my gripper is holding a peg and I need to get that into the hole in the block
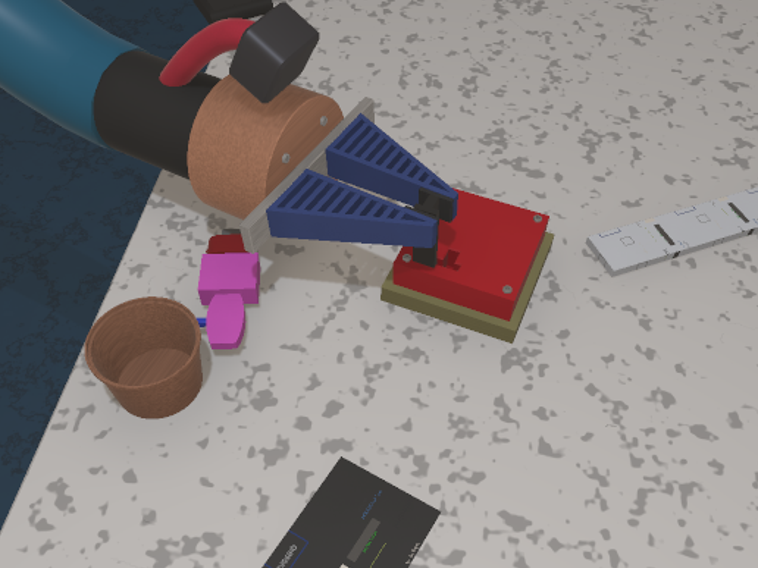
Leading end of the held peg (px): (428, 256)
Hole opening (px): (449, 258)
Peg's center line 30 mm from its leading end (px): (429, 214)
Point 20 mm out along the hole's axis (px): (453, 231)
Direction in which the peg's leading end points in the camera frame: [0.03, 0.61, 0.79]
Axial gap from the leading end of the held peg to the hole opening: 2.6 mm
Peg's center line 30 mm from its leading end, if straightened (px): (431, 215)
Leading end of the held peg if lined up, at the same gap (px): (450, 254)
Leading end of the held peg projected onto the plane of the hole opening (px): (427, 260)

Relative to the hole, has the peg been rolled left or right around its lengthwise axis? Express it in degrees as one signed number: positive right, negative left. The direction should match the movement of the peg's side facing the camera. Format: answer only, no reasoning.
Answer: -3

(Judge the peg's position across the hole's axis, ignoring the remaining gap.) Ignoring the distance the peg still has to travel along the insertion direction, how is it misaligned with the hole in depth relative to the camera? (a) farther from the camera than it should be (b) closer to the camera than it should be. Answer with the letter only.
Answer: b

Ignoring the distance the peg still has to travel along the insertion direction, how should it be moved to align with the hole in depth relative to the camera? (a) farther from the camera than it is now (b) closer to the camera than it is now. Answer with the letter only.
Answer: a

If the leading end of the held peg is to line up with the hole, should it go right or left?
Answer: Right

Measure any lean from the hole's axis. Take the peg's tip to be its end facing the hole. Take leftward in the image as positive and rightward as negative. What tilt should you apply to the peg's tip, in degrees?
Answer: 2°

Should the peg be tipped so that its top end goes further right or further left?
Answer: right
